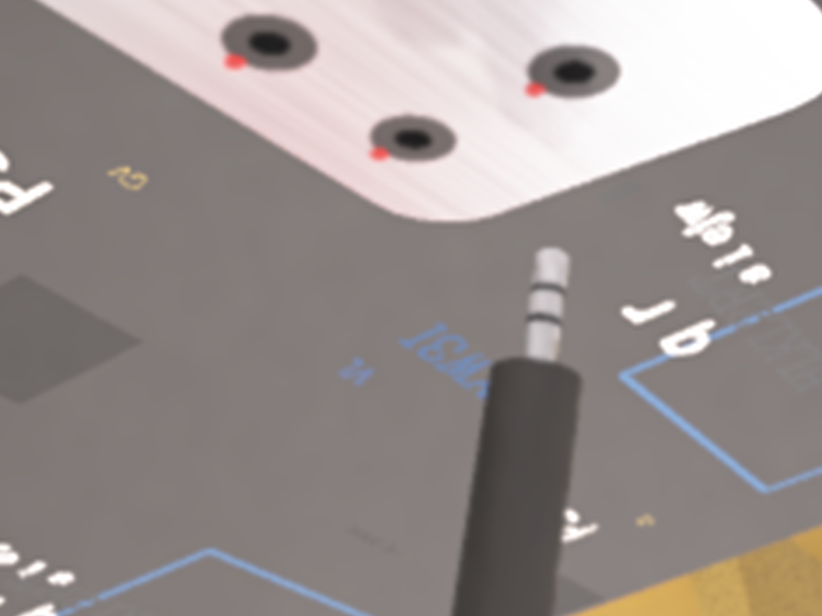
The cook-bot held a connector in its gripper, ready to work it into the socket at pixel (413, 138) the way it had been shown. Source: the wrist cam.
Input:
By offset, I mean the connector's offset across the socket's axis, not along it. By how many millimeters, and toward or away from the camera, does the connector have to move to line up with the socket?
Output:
4.4 mm toward the camera.

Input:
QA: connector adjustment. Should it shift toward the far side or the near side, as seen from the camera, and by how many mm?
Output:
Near side, 4.4 mm

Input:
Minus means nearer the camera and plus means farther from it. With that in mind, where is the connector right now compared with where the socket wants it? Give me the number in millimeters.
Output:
+4.4 mm

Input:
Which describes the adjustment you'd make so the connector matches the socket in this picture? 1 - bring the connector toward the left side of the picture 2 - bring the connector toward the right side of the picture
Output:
1

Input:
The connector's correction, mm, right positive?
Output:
-15.2 mm

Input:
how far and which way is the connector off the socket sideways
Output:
15.2 mm right

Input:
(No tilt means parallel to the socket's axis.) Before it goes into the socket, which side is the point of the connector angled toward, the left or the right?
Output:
It's angled toward the right.

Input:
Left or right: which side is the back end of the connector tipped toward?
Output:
Left

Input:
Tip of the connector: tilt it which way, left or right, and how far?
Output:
6.4° to the left
